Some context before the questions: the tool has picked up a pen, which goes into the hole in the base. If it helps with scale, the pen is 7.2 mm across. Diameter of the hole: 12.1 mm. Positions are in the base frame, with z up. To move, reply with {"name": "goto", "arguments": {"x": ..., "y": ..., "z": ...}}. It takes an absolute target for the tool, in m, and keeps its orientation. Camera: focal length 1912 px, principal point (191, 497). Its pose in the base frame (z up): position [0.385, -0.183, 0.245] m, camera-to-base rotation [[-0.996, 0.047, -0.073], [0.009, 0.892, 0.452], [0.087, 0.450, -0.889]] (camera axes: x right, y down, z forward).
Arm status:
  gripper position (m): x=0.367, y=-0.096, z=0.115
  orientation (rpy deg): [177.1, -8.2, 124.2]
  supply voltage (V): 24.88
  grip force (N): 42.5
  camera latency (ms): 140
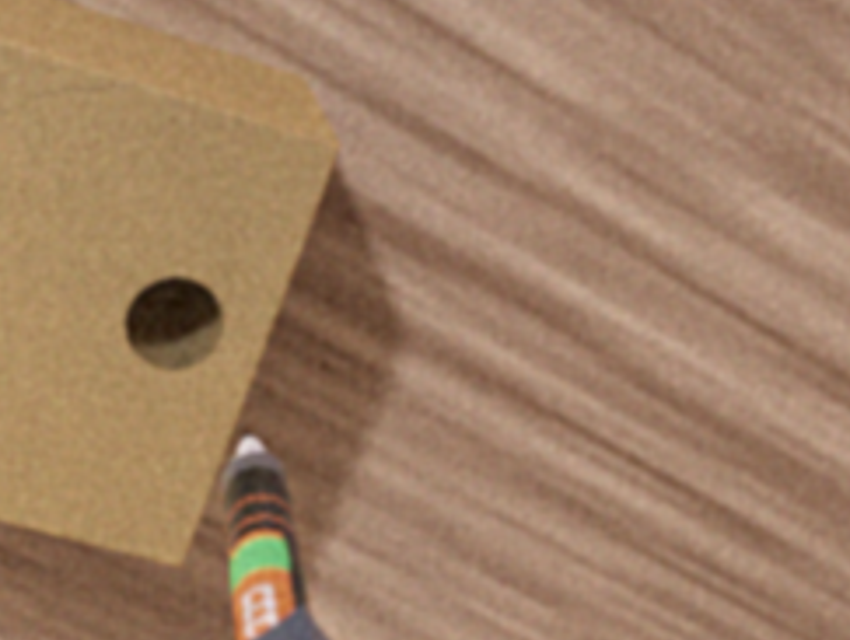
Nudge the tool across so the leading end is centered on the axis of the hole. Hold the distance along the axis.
{"name": "goto", "arguments": {"x": 0.375, "y": -0.107, "z": 0.115}}
